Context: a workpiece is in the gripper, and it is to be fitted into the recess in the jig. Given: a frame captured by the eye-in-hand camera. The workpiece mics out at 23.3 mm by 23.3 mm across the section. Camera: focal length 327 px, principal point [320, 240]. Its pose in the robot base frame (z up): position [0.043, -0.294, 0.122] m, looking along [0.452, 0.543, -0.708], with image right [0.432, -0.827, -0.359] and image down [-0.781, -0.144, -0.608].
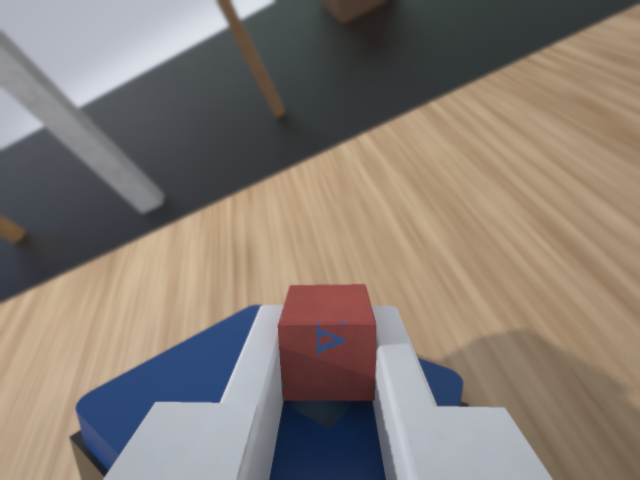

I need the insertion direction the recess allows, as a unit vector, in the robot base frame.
[-0.62, 0.00, -0.78]
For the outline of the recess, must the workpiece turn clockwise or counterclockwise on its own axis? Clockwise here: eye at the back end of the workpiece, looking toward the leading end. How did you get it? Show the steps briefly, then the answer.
Across its leading end, its midline runs from [290, 372] to [367, 371]
Matched to the recess, that would run from [298, 359] to [363, 386]
So it's rolled about 33° counterclockwise
Answer: clockwise
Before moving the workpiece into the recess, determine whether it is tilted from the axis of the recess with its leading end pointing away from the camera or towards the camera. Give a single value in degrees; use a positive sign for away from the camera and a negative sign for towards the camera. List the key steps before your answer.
Leading end at [328, 372]
20 mm back along its center line: [327, 308]
If it were straight, that would be at [328, 309]
The difference has a component of 0.4 px away from the camera
At about 1.77 px/mm, that's 0.4 / 1.77 = 0.2 mm
Its back end leans asin(0.2 / 20) = 1° that way, so its leading end points towards the camera
Answer: -1
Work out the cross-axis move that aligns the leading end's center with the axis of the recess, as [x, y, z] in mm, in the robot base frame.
[0.0, 3.7, 0.0]
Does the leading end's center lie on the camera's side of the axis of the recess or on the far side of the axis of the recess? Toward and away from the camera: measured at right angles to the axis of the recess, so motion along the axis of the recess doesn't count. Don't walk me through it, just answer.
camera's side
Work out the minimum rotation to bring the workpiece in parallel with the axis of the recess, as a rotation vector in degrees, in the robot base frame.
[1, 0, -1]
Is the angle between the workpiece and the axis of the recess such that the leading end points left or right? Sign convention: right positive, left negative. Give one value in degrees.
1
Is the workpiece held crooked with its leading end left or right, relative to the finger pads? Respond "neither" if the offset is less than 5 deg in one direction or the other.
neither
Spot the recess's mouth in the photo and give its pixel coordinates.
[318, 382]
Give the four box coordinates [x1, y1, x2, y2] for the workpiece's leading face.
[285, 349, 372, 400]
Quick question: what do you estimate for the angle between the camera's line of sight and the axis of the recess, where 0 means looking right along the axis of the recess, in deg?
50 deg
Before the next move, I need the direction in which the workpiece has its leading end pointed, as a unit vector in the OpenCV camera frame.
[0.03, 0.96, 0.26]
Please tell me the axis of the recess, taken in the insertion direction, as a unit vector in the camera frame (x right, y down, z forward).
[0.01, 0.96, 0.27]
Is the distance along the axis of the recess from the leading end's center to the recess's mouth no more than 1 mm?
no
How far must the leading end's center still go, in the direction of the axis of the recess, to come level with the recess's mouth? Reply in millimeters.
5.4 mm
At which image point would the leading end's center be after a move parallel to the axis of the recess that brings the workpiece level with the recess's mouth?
[328, 387]
